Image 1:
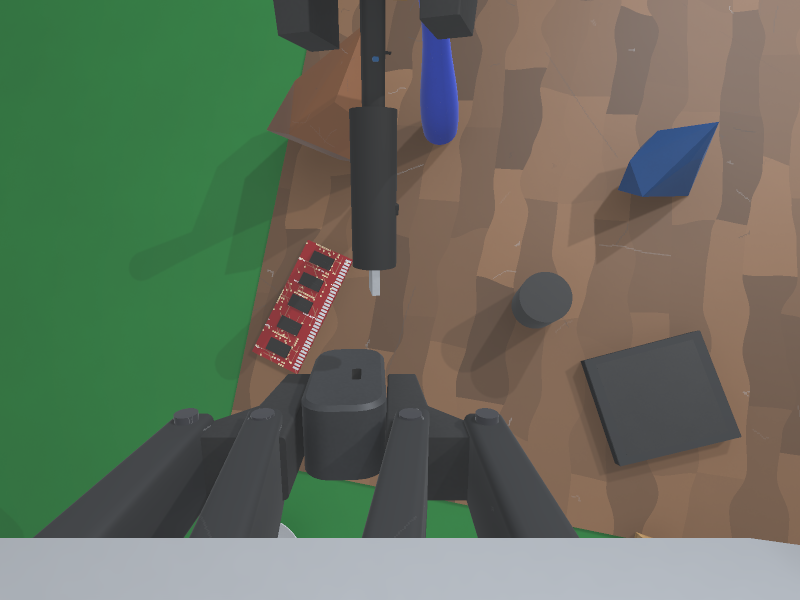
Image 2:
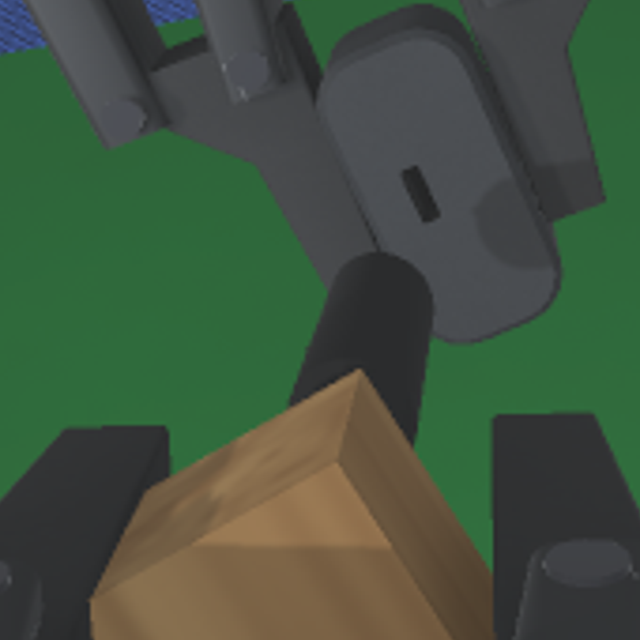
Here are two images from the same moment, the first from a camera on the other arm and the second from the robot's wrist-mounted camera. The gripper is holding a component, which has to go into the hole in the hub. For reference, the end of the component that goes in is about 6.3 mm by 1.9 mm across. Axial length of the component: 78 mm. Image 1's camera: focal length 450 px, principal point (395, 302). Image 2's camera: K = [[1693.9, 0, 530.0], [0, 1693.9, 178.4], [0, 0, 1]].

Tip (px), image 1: (374, 292)
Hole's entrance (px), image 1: (356, 373)
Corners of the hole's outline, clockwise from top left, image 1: (352, 368), (361, 368), (360, 379), (350, 379)
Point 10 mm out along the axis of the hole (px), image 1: (355, 333)
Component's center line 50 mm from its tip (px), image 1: (372, 53)
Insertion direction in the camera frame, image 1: [0.00, 0.97, 0.22]
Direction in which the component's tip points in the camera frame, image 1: [-0.01, 0.95, 0.30]
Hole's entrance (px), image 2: (420, 194)
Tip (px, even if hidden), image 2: (386, 286)
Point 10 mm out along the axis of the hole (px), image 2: (419, 221)
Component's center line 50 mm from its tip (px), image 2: (339, 473)
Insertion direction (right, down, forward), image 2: [-0.05, -0.28, 0.96]
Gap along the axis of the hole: 19 mm
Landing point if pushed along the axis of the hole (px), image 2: (392, 228)
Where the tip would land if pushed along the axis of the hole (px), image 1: (375, 369)
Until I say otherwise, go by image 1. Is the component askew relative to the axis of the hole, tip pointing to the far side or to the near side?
Far side
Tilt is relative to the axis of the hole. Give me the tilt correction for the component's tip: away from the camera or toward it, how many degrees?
Toward the camera, 4°
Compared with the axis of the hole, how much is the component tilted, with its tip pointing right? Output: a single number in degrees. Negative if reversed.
0
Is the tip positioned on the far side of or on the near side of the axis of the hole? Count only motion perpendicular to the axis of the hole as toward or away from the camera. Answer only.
Far side
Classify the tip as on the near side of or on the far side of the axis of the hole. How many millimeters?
Far side, 2 mm
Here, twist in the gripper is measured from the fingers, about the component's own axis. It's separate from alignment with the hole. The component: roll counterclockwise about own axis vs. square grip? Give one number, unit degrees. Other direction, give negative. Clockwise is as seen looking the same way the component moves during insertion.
+29
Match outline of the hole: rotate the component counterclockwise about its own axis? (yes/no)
No
